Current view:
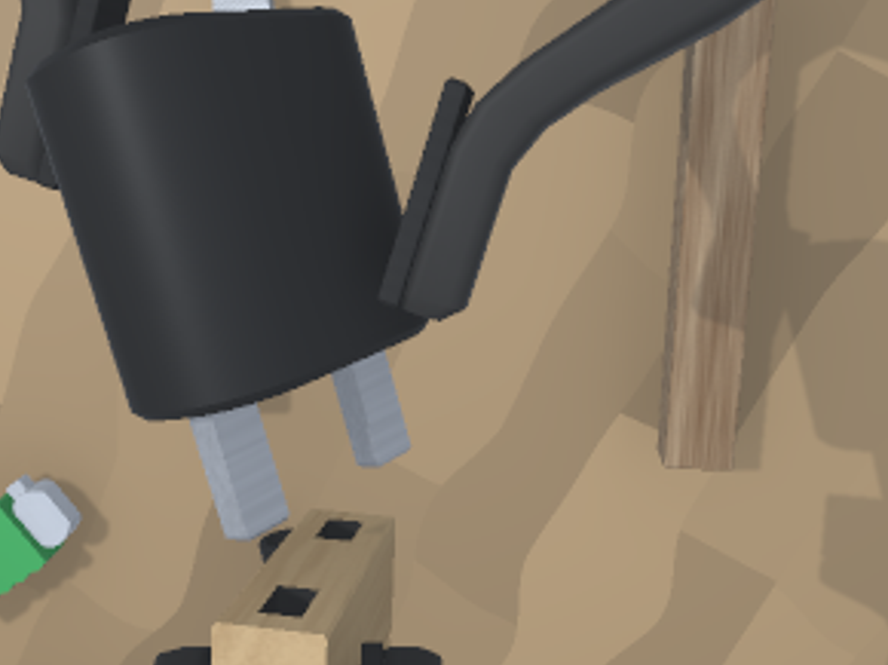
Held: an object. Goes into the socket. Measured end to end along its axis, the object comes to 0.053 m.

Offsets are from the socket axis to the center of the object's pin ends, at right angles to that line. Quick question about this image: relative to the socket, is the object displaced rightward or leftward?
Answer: It's displaced rightward.
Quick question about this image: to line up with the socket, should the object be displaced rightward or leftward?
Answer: It should be displaced leftward.
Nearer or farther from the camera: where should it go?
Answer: nearer
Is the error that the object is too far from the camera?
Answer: Yes
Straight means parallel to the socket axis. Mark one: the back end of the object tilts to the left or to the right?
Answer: left
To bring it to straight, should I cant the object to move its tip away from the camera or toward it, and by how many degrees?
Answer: Tip away from the camera, 3°
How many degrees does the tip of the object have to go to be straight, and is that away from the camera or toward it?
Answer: 3°, away from the camera
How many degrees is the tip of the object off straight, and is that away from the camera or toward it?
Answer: 3°, toward the camera
